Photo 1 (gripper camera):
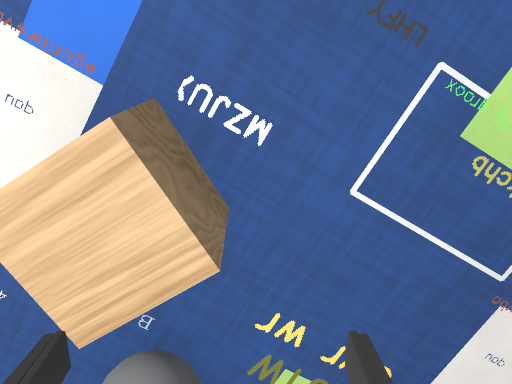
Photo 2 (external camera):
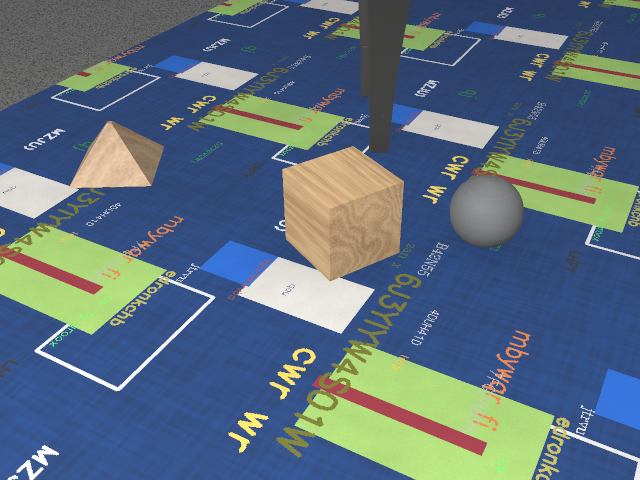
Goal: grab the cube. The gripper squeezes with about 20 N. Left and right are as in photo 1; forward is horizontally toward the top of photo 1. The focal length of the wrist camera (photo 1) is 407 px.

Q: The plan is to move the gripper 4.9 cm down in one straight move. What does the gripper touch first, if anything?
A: The cube

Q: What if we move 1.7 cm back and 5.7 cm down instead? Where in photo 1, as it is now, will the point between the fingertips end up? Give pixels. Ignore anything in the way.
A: [224, 285]

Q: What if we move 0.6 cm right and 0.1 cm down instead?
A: [233, 345]

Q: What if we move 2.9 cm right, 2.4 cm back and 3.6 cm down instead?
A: [304, 336]
